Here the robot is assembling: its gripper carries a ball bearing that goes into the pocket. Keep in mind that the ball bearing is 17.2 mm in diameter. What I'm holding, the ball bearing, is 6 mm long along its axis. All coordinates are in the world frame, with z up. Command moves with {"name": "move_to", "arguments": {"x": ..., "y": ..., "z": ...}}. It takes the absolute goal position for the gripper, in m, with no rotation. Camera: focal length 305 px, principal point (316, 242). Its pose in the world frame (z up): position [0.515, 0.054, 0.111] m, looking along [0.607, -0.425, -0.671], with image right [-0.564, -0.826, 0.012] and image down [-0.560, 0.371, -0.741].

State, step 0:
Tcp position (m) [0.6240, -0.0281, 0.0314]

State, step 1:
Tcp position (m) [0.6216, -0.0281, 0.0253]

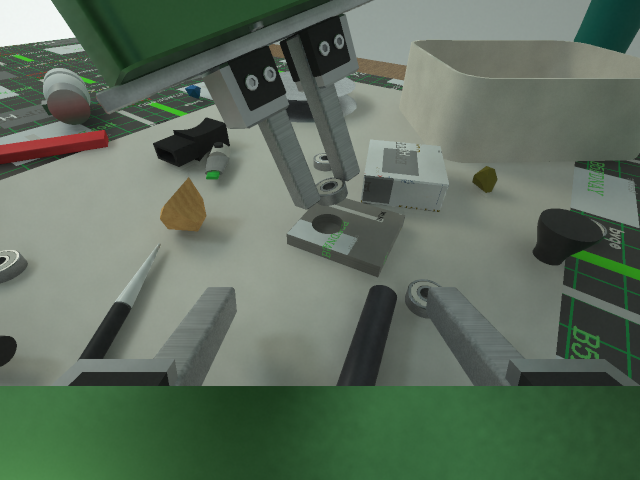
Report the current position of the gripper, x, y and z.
[0.6216, -0.0281, 0.0253]
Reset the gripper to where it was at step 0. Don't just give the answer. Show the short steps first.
Now at [0.6216, -0.0281, 0.0253]
Move by [0.0024, 0.0000, 0.0061]
x: 0.6216 + 0.0024 = 0.6240
y: -0.0281 + 0.0000 = -0.0281
z: 0.0253 + 0.0061 = 0.0314
Answer: {"name": "move_to", "arguments": {"x": 0.6240, "y": -0.0281, "z": 0.0314}}
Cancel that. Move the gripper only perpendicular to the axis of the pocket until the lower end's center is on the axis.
{"name": "move_to", "arguments": {"x": 0.6185, "y": -0.0241, "z": 0.0253}}
